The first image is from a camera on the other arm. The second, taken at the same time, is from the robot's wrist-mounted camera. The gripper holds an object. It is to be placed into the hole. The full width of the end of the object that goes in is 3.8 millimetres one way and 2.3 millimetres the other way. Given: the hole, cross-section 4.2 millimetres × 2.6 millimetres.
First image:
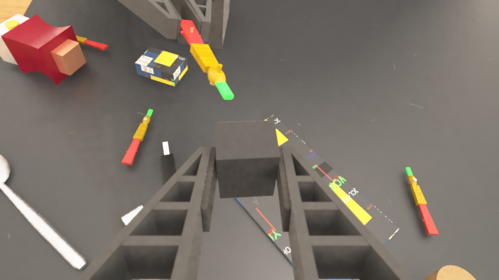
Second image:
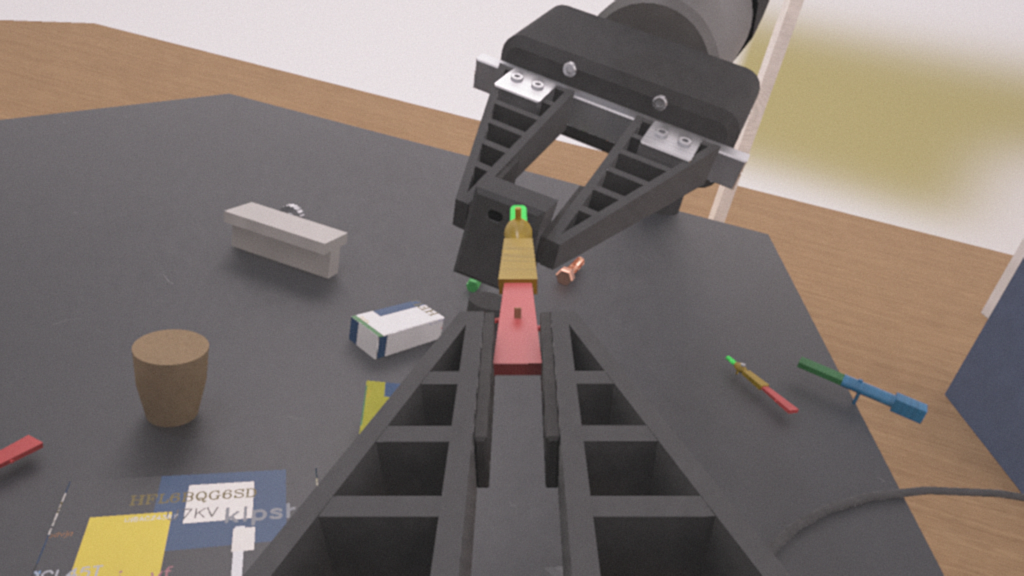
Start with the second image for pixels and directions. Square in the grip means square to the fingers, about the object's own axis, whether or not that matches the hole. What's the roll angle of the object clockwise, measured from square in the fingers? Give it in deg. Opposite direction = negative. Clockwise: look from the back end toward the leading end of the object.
0
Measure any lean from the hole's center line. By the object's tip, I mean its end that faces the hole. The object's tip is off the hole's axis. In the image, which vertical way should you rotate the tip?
Down
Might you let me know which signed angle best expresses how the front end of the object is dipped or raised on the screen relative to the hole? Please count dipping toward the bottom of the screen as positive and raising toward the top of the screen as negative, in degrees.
-11°
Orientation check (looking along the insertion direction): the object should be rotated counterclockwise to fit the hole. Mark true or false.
False
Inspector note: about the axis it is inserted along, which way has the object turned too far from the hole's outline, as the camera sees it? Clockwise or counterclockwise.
counterclockwise
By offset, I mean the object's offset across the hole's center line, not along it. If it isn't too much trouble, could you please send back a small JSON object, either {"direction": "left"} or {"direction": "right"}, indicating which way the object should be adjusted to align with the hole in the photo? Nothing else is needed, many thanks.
{"direction": "left"}
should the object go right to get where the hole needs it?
no
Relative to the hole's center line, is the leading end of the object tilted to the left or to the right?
left
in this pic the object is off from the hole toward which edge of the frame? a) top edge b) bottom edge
a
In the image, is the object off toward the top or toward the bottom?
Top
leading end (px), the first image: (228, 97)
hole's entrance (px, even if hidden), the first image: (251, 128)
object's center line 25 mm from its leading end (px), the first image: (206, 60)
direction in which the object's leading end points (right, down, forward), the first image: [0.39, 0.67, -0.63]
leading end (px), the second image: (518, 209)
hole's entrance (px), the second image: (494, 216)
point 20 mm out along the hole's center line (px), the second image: (467, 235)
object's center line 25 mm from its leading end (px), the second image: (518, 259)
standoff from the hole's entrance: 8.9 mm
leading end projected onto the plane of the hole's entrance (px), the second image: (528, 201)
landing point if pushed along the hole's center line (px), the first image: (229, 116)
